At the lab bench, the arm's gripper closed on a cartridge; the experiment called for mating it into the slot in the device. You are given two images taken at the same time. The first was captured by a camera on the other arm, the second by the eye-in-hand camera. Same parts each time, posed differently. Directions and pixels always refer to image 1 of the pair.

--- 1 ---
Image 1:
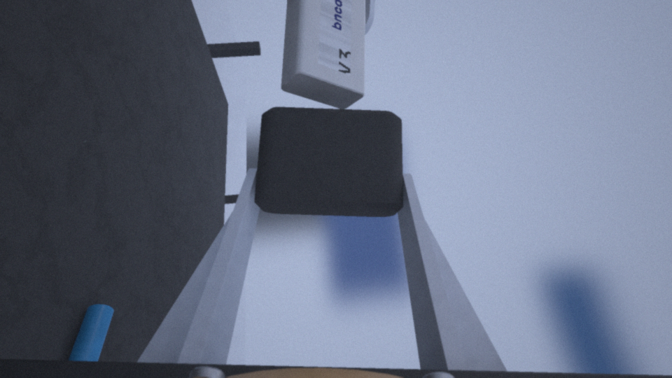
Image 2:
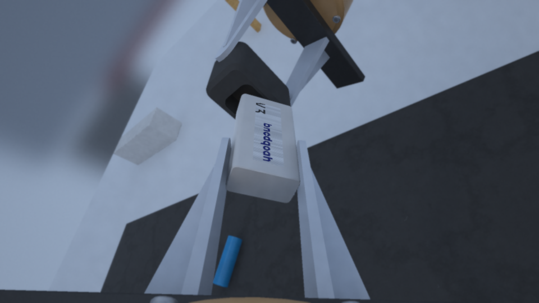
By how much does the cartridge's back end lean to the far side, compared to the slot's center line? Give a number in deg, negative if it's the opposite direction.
0
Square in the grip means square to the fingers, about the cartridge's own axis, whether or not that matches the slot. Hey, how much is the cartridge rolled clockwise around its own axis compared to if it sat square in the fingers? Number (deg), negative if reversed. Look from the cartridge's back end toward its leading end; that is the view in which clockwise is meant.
+16
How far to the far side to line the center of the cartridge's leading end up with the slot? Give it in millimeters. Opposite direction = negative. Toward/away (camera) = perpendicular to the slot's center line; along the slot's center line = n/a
+7
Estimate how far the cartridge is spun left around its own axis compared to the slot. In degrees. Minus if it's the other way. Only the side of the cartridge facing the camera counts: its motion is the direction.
-30

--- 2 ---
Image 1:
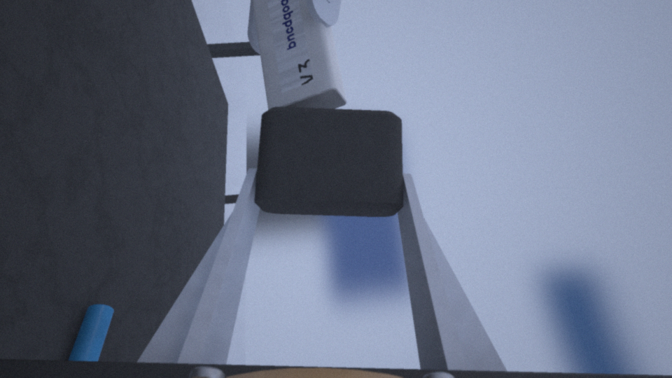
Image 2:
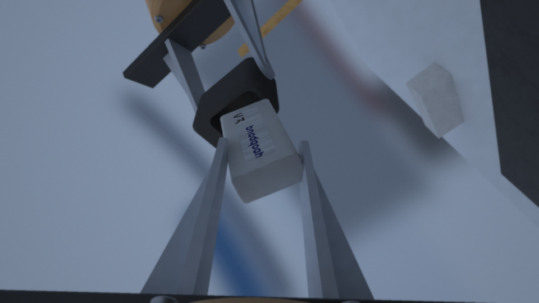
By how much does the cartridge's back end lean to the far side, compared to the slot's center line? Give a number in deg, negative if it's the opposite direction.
+2
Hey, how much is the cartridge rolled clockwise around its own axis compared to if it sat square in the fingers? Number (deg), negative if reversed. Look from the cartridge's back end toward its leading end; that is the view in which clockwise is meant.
-20
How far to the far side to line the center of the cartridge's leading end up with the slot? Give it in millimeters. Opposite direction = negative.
-1
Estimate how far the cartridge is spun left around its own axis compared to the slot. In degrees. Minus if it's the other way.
+22

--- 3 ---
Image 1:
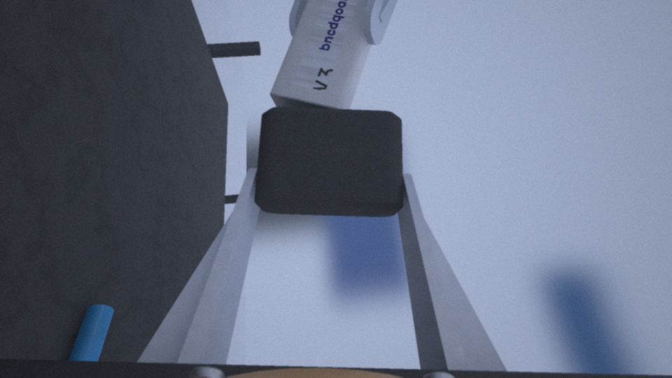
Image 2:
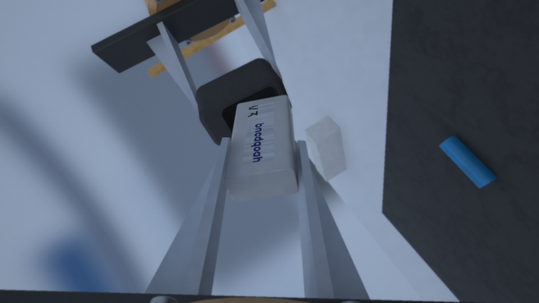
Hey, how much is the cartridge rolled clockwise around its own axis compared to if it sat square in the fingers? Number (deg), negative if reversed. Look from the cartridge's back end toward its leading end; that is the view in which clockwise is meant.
-15
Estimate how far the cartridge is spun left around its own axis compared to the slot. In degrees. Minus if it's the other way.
+9

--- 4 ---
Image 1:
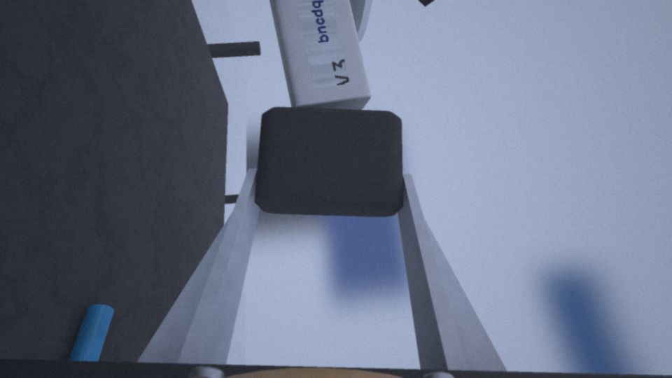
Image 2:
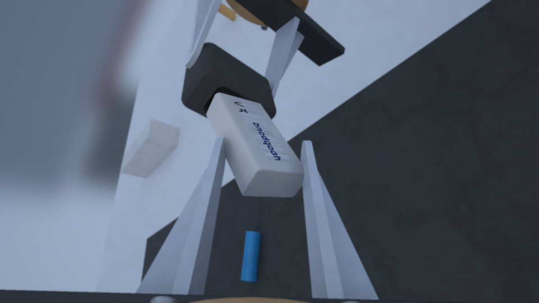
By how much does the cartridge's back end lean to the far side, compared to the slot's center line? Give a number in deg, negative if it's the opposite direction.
-8
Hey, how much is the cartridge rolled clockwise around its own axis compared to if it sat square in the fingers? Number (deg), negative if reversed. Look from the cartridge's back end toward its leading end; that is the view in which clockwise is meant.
+29
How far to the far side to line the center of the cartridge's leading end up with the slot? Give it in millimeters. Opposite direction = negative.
+3
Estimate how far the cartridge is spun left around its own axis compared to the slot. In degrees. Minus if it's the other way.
-8

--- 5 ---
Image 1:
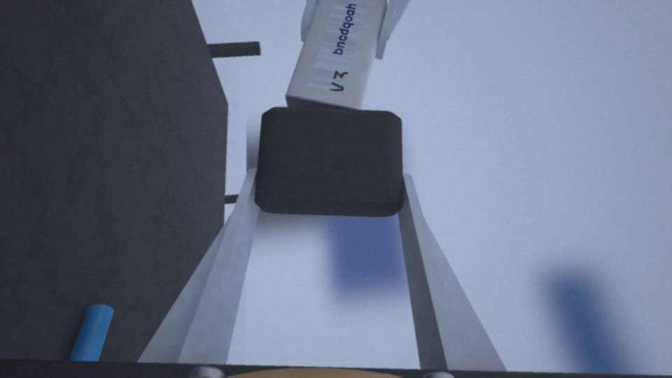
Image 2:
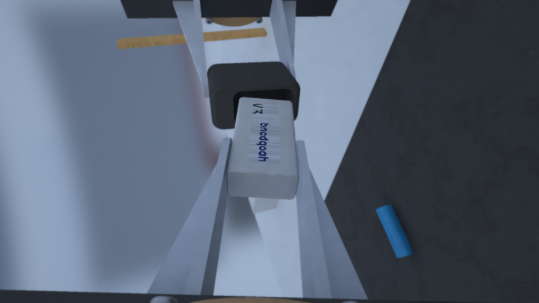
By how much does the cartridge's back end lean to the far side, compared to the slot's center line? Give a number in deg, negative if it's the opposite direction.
+6
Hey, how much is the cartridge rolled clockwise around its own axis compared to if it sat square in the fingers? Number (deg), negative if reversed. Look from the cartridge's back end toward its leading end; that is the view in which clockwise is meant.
+3
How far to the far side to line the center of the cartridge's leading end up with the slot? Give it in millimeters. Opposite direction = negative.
0
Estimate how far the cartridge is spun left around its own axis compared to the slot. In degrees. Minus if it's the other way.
+3

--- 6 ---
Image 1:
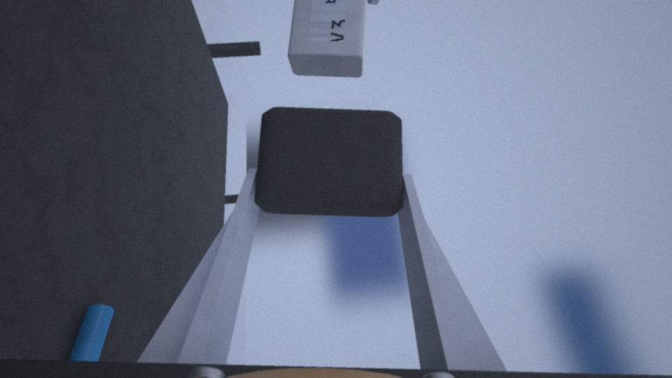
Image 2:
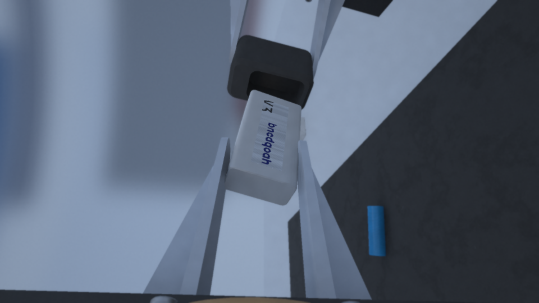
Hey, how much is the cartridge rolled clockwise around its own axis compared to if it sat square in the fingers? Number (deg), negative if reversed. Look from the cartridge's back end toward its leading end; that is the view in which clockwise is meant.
+16
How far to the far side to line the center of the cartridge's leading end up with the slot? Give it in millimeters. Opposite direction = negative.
+3
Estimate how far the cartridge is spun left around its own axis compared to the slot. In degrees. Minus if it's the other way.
+5
